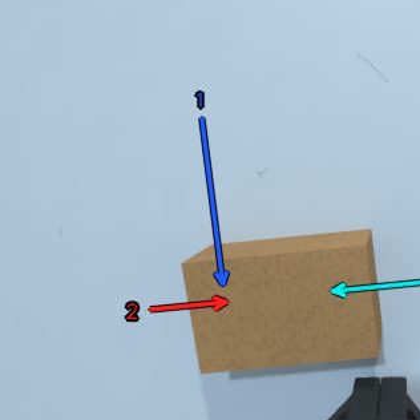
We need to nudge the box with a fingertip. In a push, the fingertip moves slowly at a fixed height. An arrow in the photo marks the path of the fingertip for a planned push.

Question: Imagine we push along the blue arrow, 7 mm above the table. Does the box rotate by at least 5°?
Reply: Yes.
